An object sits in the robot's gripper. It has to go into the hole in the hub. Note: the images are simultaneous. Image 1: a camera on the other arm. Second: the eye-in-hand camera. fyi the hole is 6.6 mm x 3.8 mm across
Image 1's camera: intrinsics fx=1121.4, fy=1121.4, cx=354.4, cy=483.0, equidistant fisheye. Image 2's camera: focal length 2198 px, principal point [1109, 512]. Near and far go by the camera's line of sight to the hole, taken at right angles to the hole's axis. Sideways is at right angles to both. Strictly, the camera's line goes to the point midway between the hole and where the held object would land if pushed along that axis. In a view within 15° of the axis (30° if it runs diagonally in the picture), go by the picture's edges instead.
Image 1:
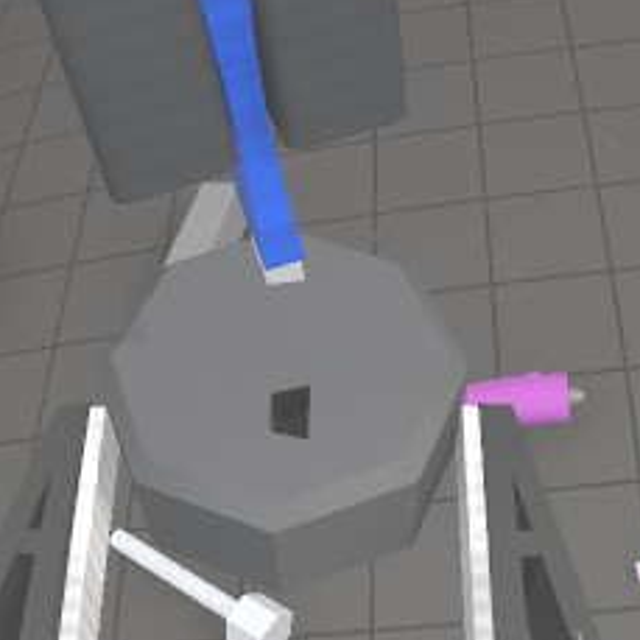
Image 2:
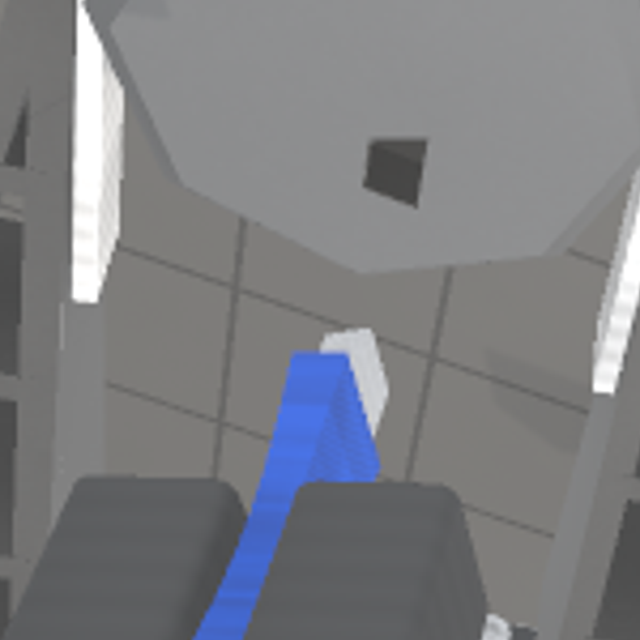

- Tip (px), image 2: [356, 357]
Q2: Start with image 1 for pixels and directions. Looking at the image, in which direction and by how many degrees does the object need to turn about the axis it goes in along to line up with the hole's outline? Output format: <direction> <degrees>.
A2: clockwise 18
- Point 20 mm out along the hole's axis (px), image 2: [357, 358]
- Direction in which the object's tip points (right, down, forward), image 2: [0.00, -0.72, 0.69]
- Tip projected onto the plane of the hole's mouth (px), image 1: [290, 401]
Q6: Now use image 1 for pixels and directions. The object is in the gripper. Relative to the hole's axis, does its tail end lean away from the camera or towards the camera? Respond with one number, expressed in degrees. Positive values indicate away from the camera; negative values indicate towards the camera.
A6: 1
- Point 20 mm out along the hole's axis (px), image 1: [278, 283]
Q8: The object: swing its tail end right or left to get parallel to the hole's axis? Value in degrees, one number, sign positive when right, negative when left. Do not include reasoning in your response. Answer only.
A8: 6
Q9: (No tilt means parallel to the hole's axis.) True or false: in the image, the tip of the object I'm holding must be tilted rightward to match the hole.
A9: False
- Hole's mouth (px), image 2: [394, 168]
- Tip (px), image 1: [278, 263]
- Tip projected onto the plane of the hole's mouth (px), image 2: [396, 155]
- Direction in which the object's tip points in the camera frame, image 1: [0.10, 0.51, 0.86]
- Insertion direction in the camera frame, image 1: [0.00, 0.51, 0.86]
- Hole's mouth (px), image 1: [289, 411]
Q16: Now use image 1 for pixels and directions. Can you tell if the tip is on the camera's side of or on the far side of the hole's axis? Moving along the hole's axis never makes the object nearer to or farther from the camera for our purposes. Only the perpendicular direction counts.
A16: Far side
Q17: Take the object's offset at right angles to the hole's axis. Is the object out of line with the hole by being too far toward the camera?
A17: No
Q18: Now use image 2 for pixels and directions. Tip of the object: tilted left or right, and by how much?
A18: Right by 6°
